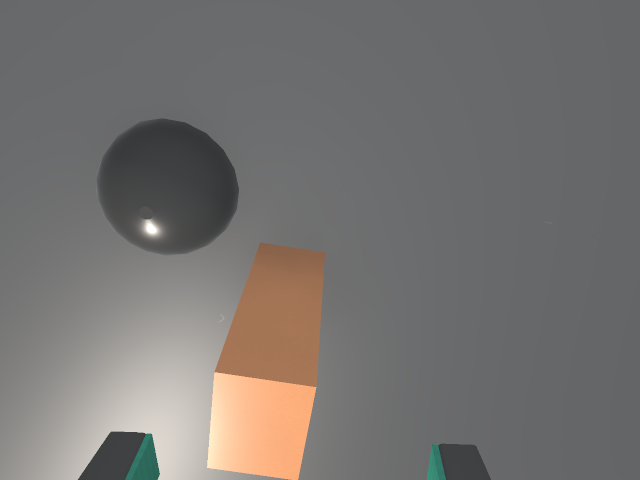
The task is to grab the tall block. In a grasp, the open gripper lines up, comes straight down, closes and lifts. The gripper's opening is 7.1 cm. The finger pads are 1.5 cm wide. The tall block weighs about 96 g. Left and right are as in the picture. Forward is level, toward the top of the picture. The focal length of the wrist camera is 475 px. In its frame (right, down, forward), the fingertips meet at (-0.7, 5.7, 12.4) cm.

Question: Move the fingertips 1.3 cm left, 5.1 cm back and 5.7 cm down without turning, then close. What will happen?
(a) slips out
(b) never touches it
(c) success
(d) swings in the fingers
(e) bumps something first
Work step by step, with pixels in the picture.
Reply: Open fingertips: (190, 424) and (360, 430)
Their height above the table: 5.0 cm
Way in: clear.
Between the pads: nothing. They close 0.9 cm to the side of it.
Answer: b
